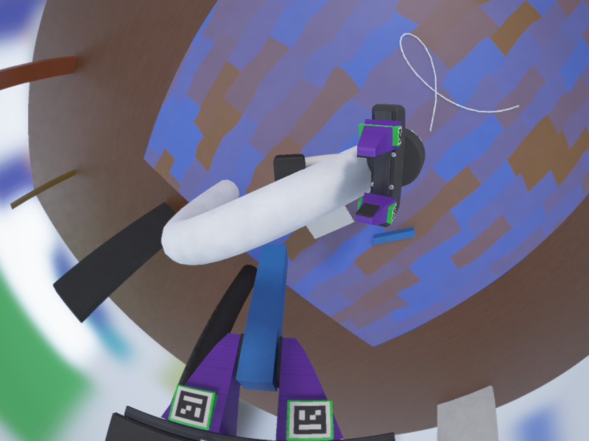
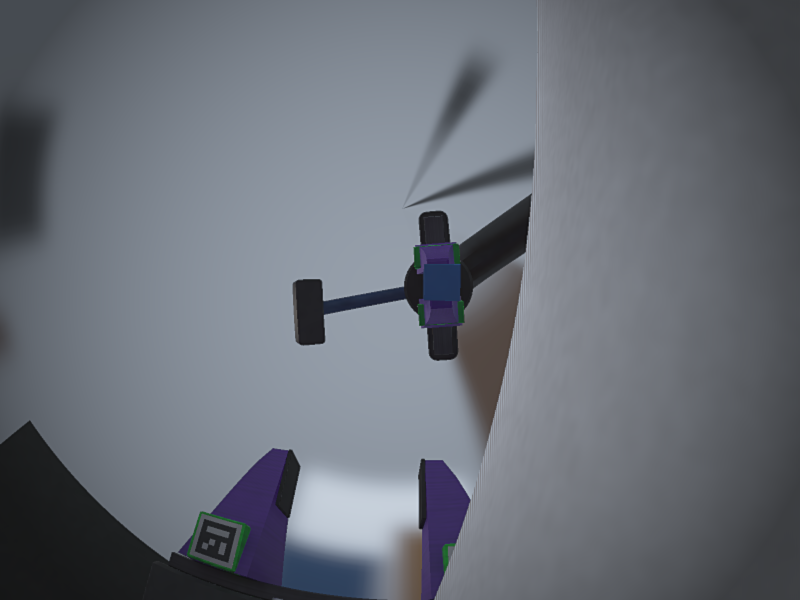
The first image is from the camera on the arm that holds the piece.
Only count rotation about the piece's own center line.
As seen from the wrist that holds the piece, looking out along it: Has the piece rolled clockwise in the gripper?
No
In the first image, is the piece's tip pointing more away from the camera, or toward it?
Away
